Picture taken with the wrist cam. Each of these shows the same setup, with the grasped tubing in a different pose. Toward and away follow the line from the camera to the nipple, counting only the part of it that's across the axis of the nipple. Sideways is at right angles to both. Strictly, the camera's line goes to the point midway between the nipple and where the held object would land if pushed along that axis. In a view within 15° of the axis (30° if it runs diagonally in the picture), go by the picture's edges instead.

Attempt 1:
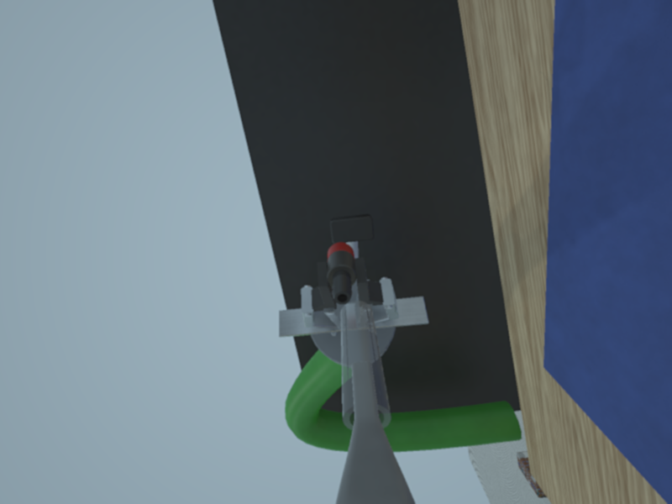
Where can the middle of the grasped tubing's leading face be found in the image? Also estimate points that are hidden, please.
(356, 313)

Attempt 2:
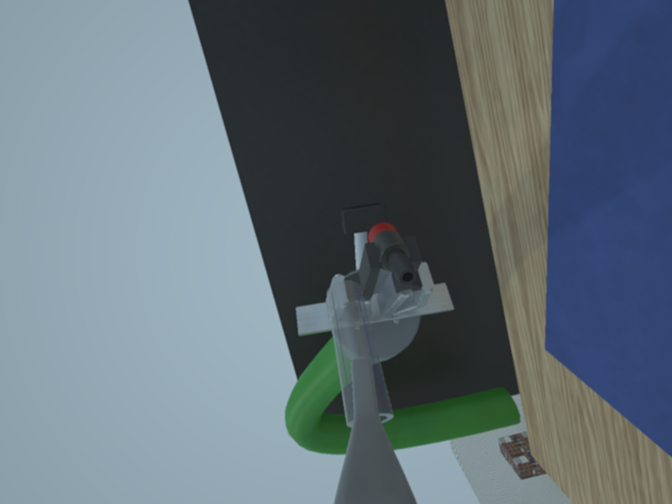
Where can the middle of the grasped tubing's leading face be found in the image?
(343, 290)

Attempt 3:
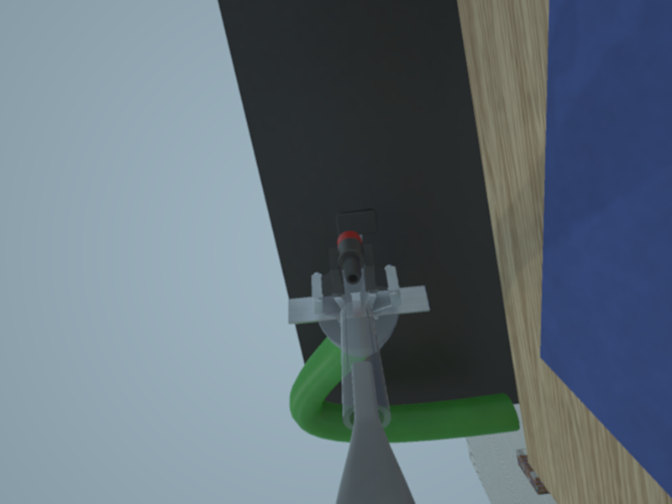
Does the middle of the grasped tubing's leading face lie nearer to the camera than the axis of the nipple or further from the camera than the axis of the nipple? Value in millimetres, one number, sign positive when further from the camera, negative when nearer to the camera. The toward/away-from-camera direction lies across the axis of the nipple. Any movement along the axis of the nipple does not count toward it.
0.0
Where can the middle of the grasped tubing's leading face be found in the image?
(356, 313)

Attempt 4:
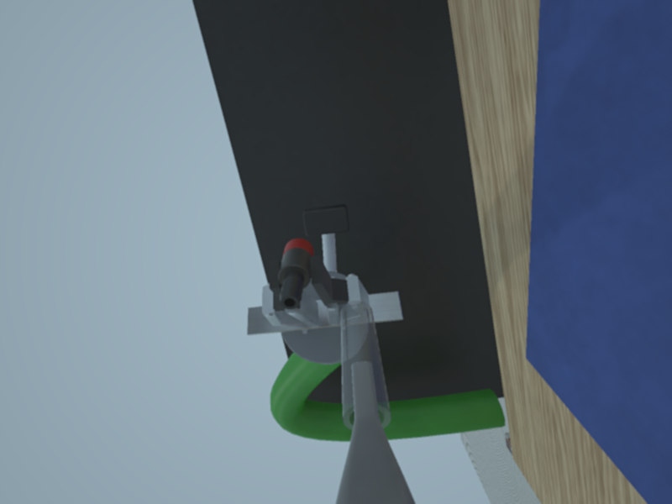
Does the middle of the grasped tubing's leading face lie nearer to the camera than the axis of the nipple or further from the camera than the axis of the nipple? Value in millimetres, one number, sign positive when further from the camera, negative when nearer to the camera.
4.8
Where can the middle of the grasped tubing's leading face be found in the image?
(356, 313)

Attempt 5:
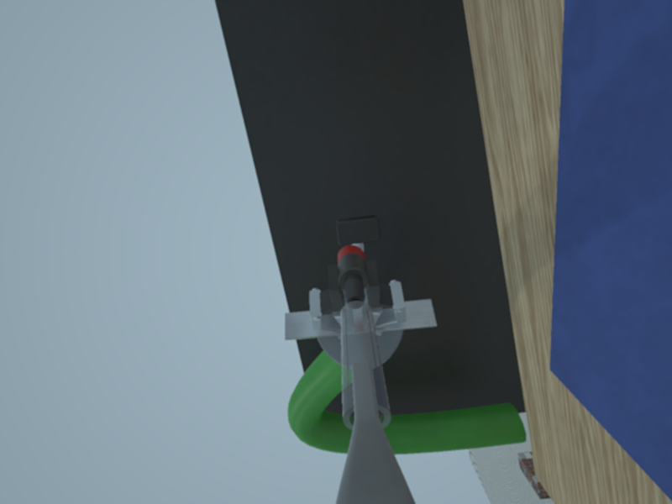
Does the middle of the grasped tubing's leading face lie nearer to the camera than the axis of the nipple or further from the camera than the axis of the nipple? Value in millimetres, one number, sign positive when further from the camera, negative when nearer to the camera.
0.0
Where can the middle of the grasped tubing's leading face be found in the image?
(356, 313)

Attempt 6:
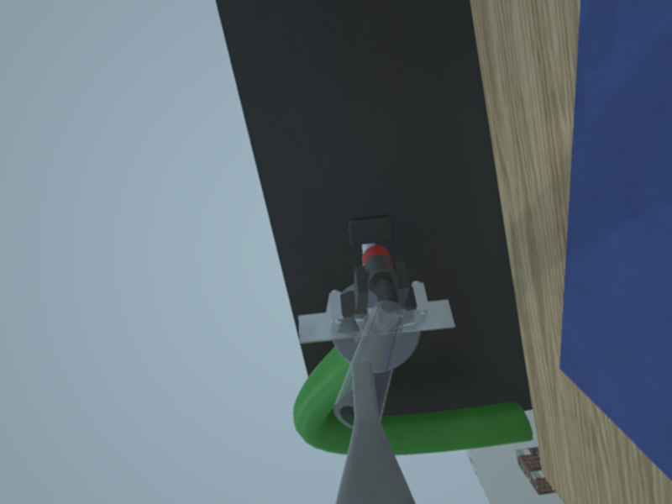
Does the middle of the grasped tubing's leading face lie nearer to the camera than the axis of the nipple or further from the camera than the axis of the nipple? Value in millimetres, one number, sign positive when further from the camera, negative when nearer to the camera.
-0.5
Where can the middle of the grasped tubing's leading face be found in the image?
(388, 313)

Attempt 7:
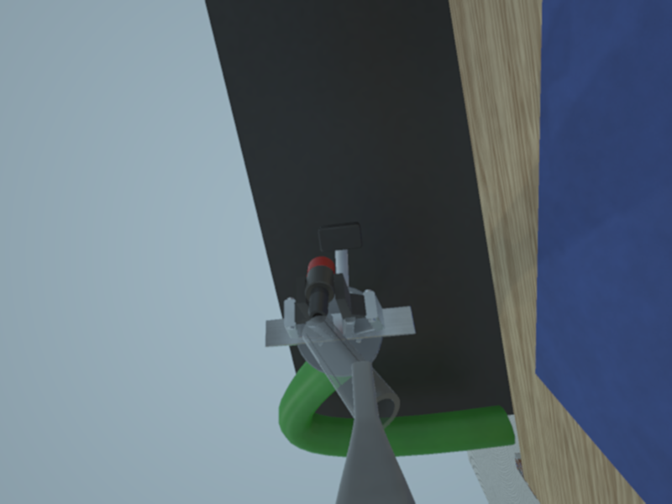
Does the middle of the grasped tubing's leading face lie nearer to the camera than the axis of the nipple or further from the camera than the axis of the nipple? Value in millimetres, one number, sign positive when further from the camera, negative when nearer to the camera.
-1.4
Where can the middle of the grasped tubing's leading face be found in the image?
(317, 330)

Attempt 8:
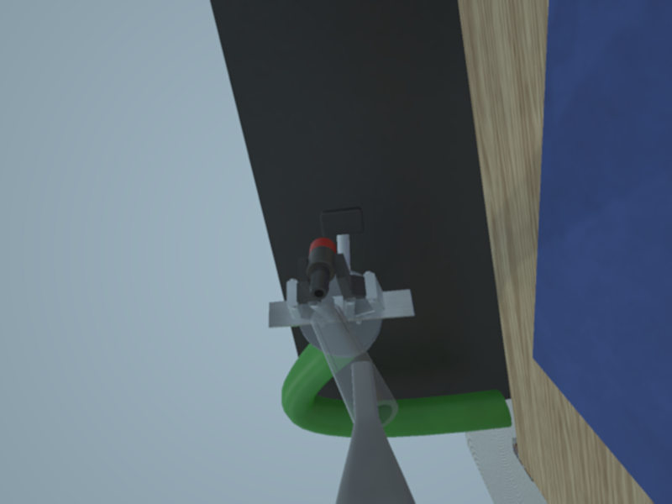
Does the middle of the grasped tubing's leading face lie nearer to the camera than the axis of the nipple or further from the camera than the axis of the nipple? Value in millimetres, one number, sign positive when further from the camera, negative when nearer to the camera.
-1.9
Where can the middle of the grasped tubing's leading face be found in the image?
(326, 316)
